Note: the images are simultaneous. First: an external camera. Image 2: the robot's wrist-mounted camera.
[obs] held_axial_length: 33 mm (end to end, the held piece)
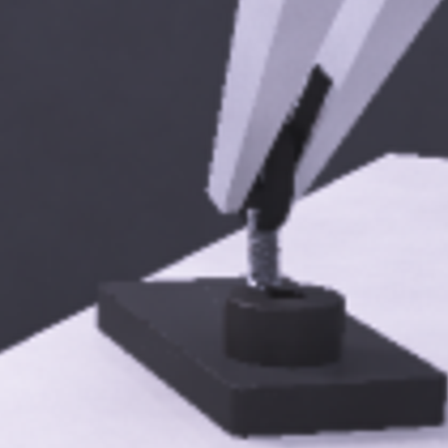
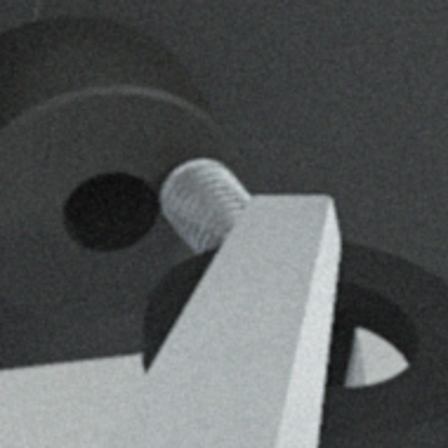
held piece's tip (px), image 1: [264, 285]
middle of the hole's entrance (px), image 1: [285, 294]
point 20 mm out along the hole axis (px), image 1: [290, 183]
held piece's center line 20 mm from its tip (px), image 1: [262, 173]
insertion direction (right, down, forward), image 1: [0.00, 0.97, 0.25]
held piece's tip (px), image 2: [196, 191]
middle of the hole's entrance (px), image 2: [111, 212]
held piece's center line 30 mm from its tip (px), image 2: [380, 424]
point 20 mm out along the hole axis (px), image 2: [196, 376]
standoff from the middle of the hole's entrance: 0.4 mm
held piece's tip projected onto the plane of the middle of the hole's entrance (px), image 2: [194, 188]
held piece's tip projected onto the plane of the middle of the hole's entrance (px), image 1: [264, 287]
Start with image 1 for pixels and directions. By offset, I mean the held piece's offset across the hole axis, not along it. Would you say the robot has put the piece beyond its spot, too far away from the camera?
Yes
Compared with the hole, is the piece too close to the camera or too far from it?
Too far
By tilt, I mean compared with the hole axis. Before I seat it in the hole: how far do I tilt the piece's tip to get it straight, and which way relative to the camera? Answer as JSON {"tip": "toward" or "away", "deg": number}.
{"tip": "away", "deg": 4}
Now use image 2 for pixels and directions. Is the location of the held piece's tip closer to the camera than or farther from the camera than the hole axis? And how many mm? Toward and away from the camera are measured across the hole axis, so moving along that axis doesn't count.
farther, 1.3 mm
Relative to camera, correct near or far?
Near
